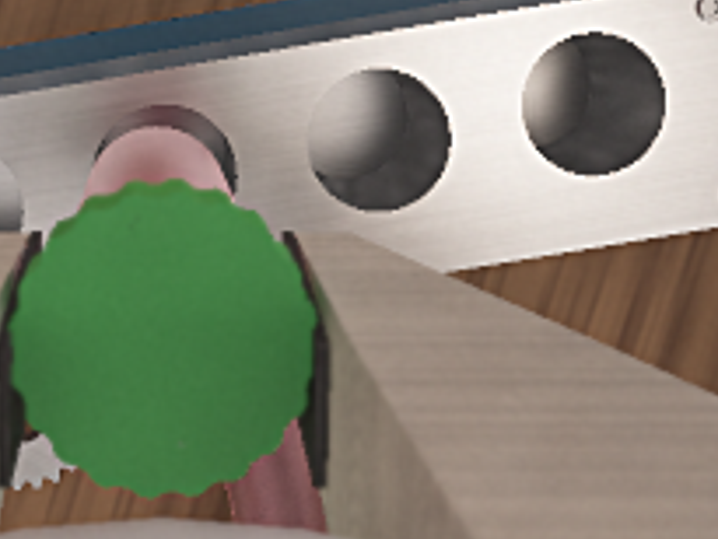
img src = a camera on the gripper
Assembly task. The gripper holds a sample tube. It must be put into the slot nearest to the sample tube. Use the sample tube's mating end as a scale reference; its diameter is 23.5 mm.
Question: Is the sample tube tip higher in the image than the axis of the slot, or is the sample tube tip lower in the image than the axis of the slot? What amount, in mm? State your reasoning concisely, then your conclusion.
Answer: Tip at [156, 195], slot at [164, 176]
Gap along the axis ≈ 23.3 mm
Pushed straight in, it lands at [156, 174]
Its miss has a component of 1.8 px up in the image
Scale that way ≈ 5.3 px/mm
Offset = 1.8 / 5.3 = 0.3 mm
Final answer: 0.3 mm higher
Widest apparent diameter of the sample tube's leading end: 126 px
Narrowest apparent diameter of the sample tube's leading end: 124 px
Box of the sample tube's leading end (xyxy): [93, 133, 219, 257]
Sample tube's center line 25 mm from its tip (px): [157, 222]
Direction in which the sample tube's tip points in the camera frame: [-0.01, -0.05, 1.00]
